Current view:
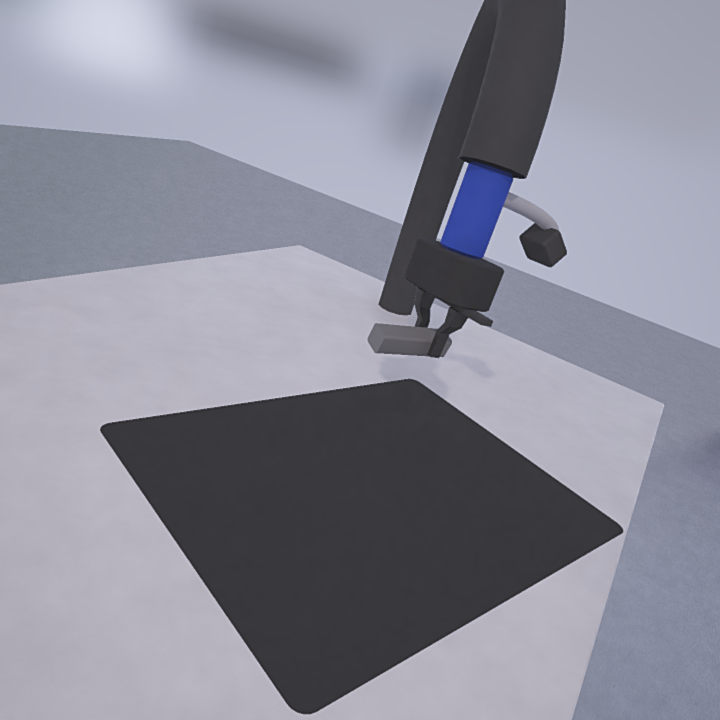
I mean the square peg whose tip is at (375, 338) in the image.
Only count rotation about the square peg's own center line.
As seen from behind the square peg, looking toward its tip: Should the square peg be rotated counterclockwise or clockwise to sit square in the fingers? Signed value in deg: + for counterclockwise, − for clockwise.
-16
